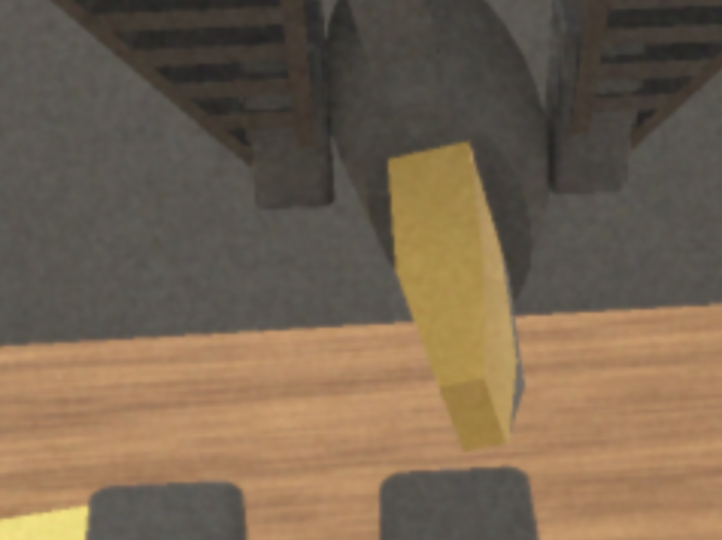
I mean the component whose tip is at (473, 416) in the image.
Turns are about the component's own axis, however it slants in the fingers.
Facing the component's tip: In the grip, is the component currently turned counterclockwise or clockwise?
counterclockwise
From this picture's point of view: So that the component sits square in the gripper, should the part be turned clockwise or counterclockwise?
clockwise
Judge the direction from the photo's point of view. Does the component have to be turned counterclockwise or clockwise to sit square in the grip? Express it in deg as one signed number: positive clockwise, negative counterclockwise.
13
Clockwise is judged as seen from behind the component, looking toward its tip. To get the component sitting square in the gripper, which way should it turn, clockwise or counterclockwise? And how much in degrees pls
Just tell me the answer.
13° counterclockwise
